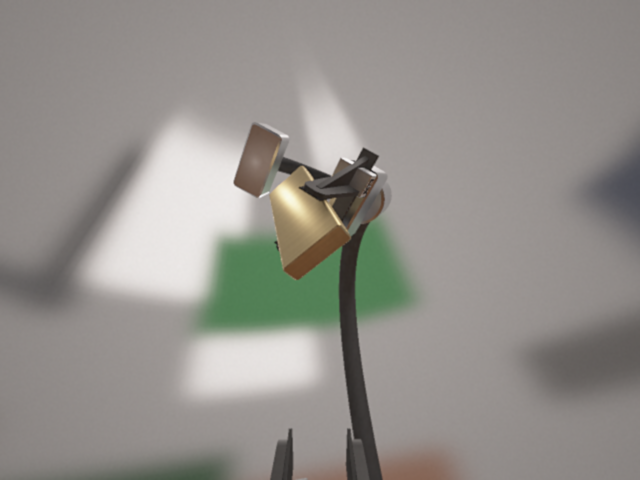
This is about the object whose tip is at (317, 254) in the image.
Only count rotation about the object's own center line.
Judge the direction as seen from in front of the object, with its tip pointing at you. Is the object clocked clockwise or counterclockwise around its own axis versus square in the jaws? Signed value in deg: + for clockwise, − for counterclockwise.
25
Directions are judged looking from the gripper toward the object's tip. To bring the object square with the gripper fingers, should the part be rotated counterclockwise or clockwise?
clockwise
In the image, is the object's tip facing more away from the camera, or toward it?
toward
